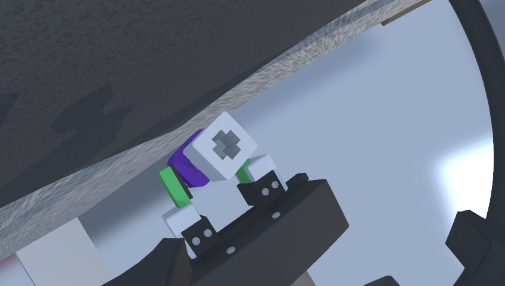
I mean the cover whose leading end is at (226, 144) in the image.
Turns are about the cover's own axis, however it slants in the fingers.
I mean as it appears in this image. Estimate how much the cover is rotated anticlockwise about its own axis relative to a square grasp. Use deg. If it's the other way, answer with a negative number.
16

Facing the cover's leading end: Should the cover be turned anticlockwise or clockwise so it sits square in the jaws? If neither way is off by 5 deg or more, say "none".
Clockwise

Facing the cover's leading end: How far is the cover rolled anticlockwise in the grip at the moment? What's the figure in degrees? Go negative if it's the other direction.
16

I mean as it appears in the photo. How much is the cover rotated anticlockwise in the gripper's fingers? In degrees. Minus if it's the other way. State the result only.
16
